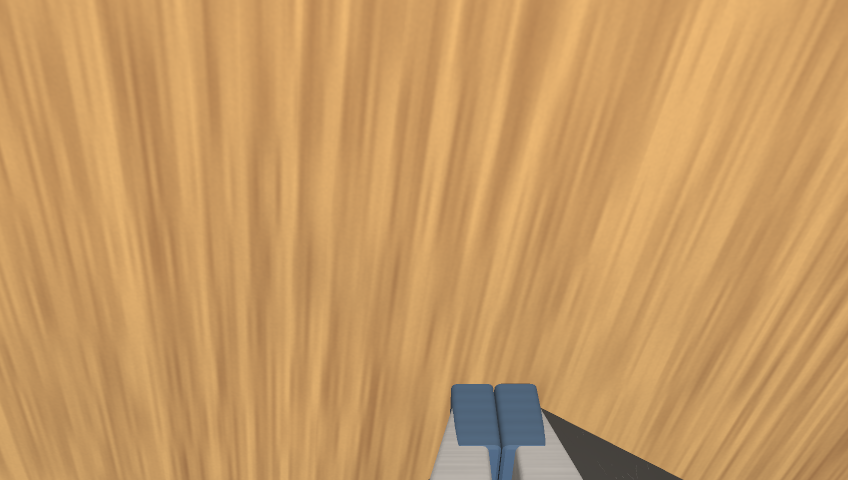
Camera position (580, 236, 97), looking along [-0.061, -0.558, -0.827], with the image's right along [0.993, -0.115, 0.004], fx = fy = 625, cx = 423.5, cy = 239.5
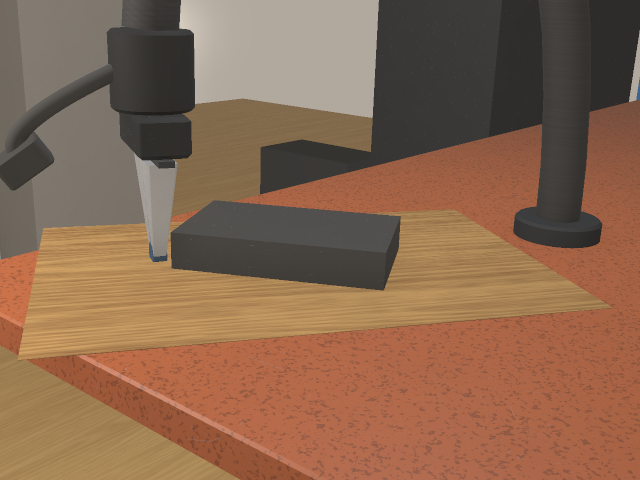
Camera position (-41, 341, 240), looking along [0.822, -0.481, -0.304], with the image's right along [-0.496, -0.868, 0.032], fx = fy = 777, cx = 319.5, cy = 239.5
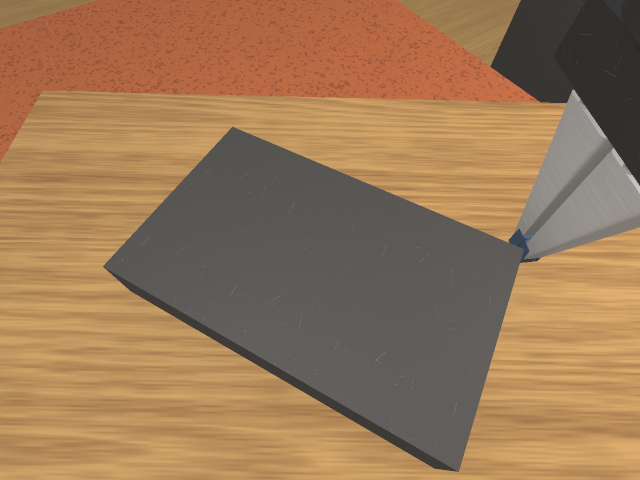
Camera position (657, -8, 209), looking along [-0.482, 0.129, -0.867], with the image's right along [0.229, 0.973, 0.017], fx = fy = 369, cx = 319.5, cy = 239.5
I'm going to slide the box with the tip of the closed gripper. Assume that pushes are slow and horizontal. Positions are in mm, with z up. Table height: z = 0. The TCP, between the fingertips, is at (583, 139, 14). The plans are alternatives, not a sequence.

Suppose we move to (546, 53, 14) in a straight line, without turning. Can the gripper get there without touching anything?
No

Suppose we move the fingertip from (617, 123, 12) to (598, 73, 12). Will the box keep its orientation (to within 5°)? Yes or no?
Yes

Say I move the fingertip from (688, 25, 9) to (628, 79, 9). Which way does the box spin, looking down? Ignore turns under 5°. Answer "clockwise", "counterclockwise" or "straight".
counterclockwise
